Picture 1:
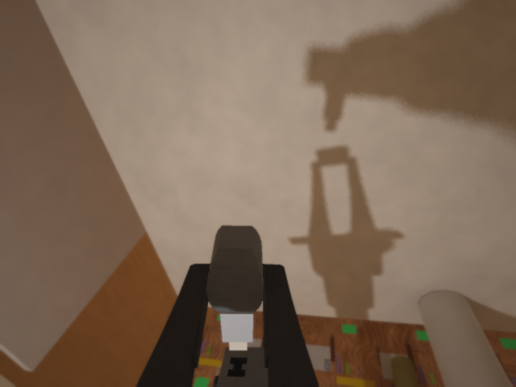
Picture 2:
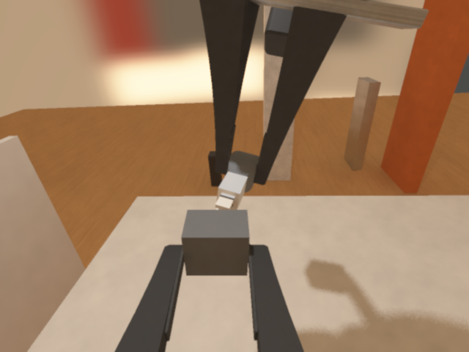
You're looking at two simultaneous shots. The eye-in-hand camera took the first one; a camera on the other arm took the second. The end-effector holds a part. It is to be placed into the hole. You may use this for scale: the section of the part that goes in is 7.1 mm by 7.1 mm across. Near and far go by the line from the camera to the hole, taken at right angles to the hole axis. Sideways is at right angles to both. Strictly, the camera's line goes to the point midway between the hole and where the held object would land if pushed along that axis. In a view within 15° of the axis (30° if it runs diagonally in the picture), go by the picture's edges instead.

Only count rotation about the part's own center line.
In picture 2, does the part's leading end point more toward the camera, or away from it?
Toward
